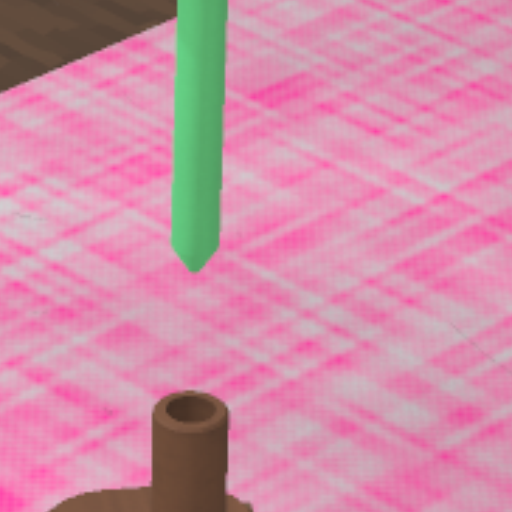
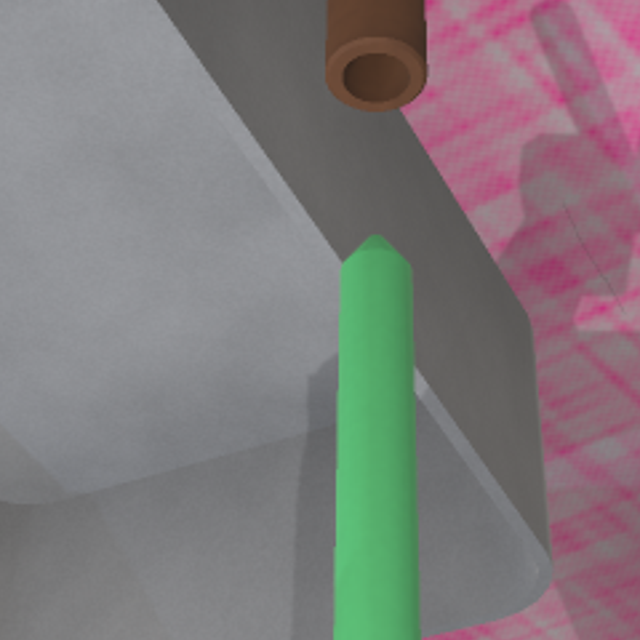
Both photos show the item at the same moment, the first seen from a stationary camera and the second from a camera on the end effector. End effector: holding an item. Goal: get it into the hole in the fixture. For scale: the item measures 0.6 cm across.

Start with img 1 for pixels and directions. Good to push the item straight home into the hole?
Yes. It's lined up and straight, so slide it straight in.
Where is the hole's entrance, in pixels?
(190, 409)
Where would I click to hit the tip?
(194, 269)
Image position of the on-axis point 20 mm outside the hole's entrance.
(194, 270)
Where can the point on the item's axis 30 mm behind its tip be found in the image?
(200, 51)
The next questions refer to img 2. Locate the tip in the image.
(376, 240)
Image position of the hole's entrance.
(376, 78)
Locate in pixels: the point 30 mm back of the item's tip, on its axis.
(377, 558)
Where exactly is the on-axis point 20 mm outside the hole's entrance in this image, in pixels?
(376, 240)
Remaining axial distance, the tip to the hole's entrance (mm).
20.1 mm
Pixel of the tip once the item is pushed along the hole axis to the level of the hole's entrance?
(376, 77)
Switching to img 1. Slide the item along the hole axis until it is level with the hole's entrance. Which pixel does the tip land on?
(190, 408)
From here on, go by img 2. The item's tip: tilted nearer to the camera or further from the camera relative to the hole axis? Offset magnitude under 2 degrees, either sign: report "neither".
neither
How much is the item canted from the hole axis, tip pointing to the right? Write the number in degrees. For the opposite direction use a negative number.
0
